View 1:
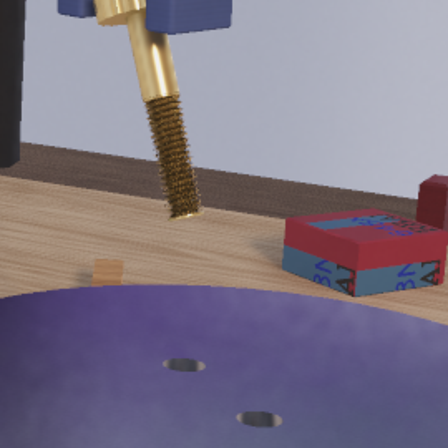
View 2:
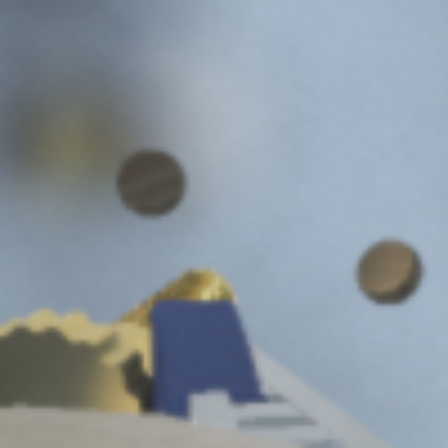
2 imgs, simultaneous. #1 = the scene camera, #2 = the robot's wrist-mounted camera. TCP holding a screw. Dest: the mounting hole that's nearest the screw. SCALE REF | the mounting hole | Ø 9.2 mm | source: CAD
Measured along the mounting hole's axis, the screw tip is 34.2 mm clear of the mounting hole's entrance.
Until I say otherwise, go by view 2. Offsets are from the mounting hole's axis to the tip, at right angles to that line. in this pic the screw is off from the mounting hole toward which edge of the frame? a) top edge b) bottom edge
b

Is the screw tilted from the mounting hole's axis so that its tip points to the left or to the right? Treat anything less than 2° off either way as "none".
right

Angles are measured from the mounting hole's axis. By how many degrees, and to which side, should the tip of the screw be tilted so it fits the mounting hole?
21° to the left

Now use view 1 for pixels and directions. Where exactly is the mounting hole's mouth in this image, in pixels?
[184, 364]

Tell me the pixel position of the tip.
[186, 218]

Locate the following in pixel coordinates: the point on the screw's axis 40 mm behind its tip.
[146, 25]

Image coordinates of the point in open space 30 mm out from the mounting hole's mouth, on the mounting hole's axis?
[193, 229]

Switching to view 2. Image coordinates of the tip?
[203, 301]

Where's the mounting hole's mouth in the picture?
[151, 183]

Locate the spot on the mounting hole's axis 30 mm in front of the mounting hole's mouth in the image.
[162, 230]

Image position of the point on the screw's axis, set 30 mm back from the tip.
[111, 375]

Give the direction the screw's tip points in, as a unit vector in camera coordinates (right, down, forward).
[0.36, -0.12, 0.93]

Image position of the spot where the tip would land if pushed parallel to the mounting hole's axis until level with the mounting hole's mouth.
[185, 238]

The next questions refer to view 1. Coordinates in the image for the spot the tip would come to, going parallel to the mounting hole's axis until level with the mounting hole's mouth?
[175, 376]

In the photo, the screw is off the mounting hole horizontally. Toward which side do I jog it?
The right side
